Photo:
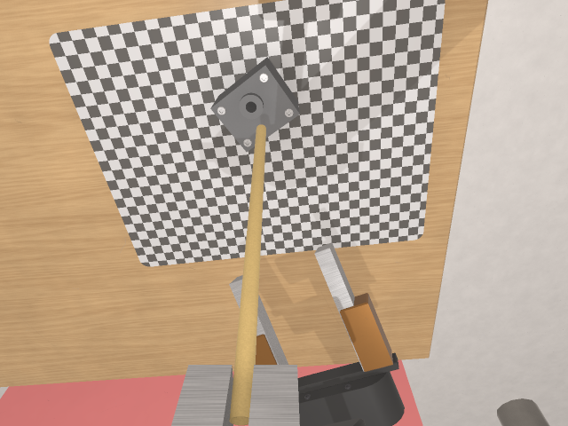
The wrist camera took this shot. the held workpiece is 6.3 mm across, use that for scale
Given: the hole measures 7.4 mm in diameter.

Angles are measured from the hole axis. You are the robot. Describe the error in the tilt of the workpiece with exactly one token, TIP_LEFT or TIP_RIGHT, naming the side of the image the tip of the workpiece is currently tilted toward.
TIP_LEFT
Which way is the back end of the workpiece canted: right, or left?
It's canted right.
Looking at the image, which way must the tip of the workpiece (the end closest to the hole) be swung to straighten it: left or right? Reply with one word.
right
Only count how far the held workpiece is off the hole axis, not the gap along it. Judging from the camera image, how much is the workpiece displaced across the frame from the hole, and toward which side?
9 mm toward the right
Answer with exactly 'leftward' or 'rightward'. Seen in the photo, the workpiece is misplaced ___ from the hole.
rightward
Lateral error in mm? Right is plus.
9 mm
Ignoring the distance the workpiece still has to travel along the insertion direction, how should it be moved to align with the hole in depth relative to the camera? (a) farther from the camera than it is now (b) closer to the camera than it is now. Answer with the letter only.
b
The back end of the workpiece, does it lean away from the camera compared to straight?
Yes
